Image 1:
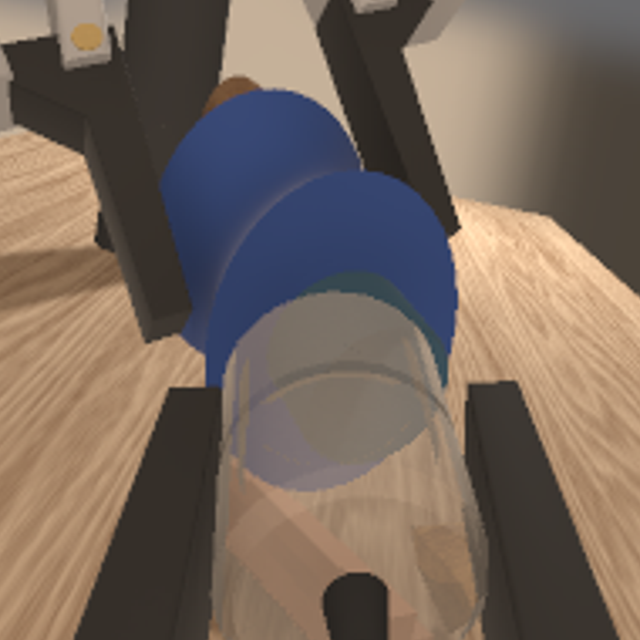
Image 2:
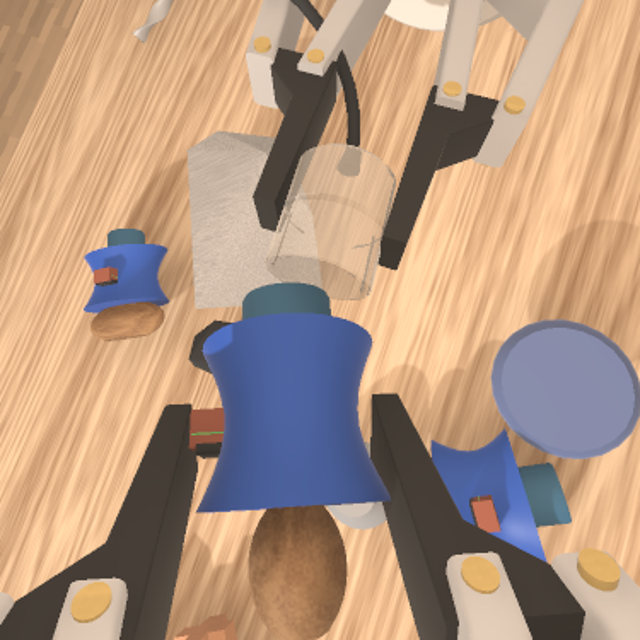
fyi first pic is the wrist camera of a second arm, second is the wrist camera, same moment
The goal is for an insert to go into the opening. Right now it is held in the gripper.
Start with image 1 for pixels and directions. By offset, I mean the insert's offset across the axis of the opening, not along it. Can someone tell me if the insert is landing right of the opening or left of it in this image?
It's landing right of it.

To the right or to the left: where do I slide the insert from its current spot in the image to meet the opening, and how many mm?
To the left, 5.6 mm

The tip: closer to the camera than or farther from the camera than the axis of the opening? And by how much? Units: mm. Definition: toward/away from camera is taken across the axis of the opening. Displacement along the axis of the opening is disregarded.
Farther, 6.3 mm

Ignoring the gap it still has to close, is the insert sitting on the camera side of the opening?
No

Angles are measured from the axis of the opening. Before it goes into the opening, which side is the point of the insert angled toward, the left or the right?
It's angled toward the right.

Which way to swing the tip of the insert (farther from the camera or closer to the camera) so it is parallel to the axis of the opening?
Closer

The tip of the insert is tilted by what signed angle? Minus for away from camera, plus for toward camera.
-7°
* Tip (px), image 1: (380, 397)
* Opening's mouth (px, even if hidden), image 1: (330, 385)
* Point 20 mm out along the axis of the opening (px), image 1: (320, 296)
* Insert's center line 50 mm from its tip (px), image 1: (249, 212)
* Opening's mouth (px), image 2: (317, 279)
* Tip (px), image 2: (286, 299)
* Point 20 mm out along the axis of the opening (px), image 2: (292, 365)
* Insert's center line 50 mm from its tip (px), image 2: (297, 552)
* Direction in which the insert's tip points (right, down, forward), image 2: [-0.05, -0.87, 0.50]
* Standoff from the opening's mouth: 4.8 mm
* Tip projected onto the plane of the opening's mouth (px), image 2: (291, 280)
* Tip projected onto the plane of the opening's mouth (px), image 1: (384, 421)

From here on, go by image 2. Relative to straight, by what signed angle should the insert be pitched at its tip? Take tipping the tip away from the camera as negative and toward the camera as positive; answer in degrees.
+7°

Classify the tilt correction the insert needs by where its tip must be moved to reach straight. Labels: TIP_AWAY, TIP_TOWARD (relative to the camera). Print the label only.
TIP_TOWARD
